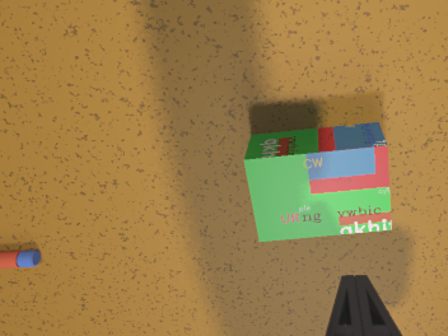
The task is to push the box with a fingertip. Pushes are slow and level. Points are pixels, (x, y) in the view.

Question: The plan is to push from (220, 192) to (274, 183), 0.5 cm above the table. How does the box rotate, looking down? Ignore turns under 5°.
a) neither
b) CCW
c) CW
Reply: a
